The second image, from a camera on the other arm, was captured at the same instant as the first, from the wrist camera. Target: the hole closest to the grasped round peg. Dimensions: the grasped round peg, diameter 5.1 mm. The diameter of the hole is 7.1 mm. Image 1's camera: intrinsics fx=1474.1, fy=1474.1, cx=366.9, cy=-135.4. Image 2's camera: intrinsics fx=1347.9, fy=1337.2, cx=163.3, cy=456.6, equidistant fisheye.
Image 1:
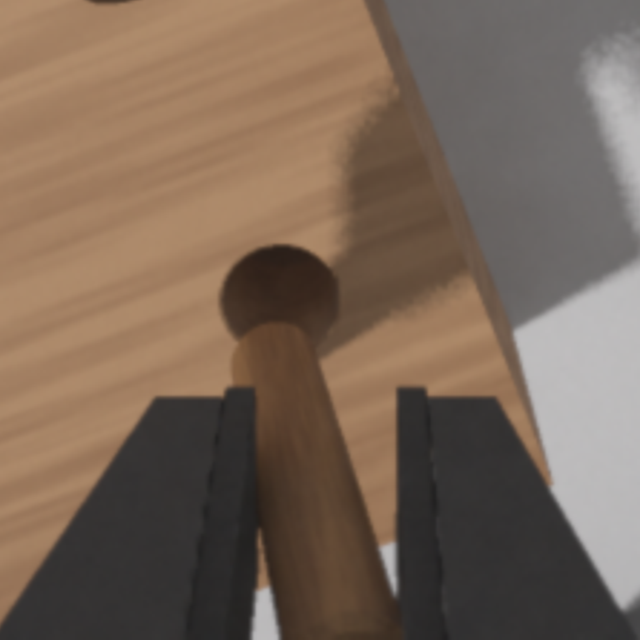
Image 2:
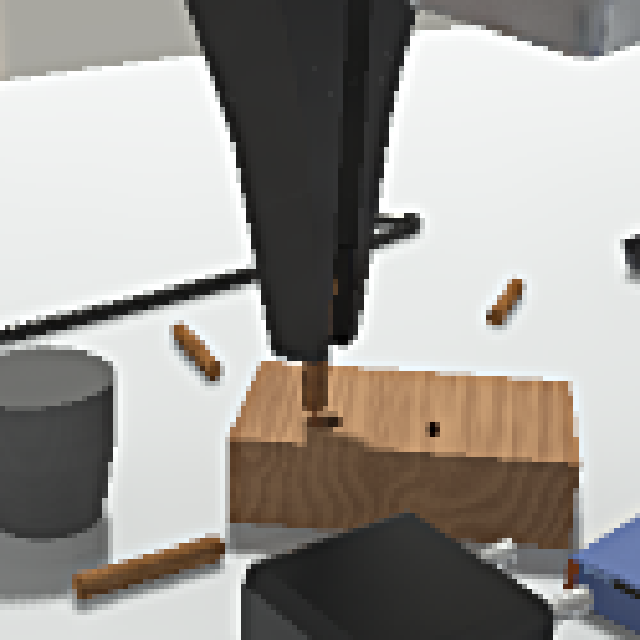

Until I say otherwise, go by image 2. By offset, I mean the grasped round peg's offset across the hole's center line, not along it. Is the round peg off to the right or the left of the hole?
It's off to the left.
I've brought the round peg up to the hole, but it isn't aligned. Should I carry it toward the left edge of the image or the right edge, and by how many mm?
The right edge, 2.2 mm
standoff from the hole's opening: 2.1 mm
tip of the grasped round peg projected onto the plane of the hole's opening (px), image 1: x=274, y=342
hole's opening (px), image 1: x=280, y=300
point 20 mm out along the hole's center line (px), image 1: x=271, y=507
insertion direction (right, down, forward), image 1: [-0.04, -0.19, 0.98]
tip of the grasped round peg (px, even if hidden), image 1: x=273, y=361
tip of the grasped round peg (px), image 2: x=313, y=407
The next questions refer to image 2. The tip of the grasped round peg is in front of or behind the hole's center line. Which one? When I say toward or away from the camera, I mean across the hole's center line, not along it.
behind
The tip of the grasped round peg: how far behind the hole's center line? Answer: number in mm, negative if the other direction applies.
+1.6
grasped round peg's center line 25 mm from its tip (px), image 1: x=334, y=605
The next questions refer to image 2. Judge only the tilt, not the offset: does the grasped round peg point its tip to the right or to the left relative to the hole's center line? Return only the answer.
left
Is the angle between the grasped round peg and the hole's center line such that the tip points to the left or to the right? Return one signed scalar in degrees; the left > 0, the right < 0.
+2
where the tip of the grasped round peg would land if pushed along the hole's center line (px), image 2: x=313, y=417
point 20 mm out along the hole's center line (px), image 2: x=326, y=327
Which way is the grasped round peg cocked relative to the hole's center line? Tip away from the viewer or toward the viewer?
away
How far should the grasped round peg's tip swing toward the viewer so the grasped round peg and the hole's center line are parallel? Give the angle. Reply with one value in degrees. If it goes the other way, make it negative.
+10
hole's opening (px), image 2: x=324, y=420
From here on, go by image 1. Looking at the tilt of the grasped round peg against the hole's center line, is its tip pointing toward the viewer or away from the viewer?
away
